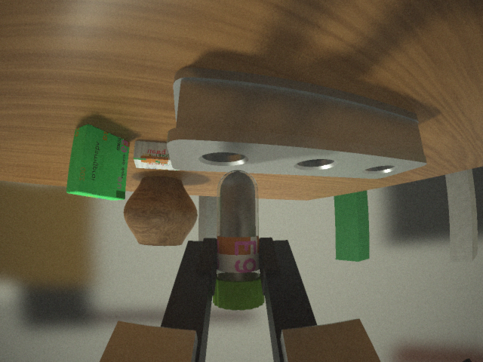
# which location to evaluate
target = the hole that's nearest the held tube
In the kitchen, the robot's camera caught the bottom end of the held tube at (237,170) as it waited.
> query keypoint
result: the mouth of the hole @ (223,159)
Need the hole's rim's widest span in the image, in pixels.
43 px
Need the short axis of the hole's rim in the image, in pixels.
12 px
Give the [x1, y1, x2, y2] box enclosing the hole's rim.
[201, 153, 245, 165]
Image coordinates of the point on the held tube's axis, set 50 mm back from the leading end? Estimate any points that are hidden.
(238,277)
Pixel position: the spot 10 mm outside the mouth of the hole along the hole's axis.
(223,180)
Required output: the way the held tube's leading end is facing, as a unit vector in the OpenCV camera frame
[-0.01, -0.98, 0.18]
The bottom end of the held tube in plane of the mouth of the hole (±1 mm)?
No
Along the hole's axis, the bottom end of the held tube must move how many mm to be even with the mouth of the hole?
5 mm
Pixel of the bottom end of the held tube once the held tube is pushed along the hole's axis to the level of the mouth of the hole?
(237,160)
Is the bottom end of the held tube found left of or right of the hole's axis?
Right
